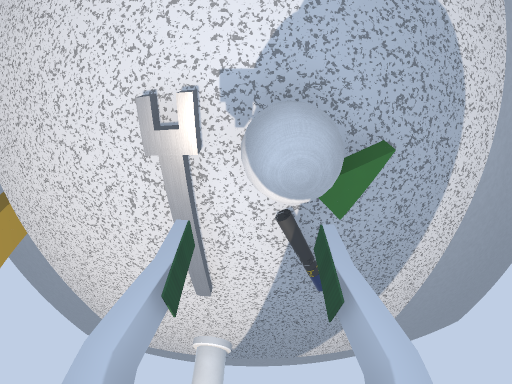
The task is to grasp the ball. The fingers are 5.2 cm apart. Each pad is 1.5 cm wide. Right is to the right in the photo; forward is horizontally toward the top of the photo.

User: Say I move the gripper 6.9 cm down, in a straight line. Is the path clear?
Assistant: No.
